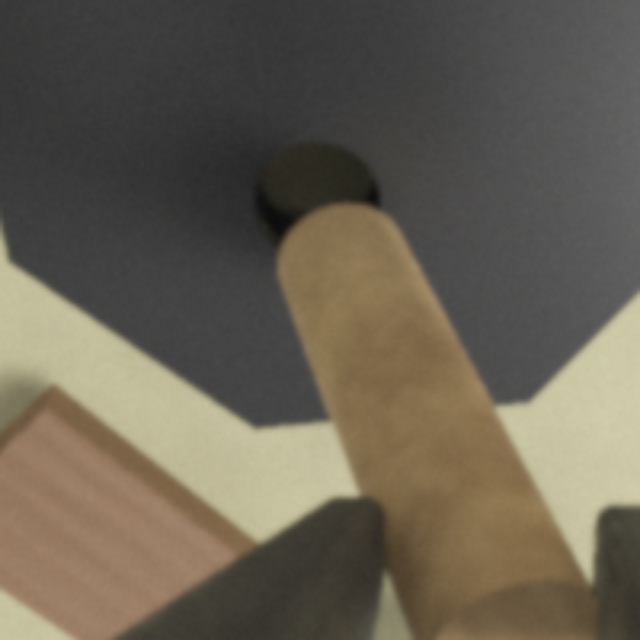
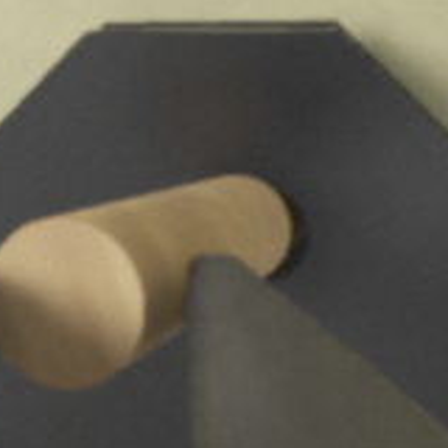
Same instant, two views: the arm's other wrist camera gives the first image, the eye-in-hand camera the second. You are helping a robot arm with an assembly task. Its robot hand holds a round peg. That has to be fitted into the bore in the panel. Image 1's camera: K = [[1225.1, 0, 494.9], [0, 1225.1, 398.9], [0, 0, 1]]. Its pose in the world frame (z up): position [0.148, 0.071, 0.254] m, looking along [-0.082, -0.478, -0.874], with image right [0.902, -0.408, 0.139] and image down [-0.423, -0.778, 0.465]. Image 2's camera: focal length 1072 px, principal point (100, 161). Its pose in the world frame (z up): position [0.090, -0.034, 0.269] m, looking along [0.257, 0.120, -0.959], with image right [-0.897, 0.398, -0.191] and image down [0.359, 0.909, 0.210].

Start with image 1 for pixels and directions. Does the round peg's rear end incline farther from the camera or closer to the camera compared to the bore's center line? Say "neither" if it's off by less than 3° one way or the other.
Farther

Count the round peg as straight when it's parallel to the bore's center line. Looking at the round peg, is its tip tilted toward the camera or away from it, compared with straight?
toward

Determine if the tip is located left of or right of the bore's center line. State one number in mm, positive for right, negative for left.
3

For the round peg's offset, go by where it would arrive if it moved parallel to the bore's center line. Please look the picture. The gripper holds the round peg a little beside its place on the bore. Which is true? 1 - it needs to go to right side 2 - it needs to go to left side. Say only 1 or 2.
2

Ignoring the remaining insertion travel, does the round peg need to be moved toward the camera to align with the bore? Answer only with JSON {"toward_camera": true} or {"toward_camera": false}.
{"toward_camera": true}

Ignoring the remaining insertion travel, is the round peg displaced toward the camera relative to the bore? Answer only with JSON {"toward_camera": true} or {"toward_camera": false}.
{"toward_camera": false}

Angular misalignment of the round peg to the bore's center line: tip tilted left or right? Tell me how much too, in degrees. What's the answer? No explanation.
Left, 11°

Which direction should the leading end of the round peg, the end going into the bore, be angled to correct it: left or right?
right
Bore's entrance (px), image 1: (317, 204)
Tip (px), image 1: (342, 262)
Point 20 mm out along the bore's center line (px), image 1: (319, 250)
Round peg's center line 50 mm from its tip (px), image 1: (436, 470)
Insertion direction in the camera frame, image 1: [-0.14, -0.47, 0.87]
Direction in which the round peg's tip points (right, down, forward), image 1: [-0.32, -0.57, 0.76]
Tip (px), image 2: (236, 229)
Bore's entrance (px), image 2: (257, 235)
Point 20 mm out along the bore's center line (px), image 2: (251, 267)
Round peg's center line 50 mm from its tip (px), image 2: (146, 267)
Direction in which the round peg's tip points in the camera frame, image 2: [0.36, -0.05, 0.93]
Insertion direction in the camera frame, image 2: [0.19, -0.21, 0.96]
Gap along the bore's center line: 13 mm
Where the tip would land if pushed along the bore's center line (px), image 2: (241, 210)
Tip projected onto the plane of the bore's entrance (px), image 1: (339, 231)
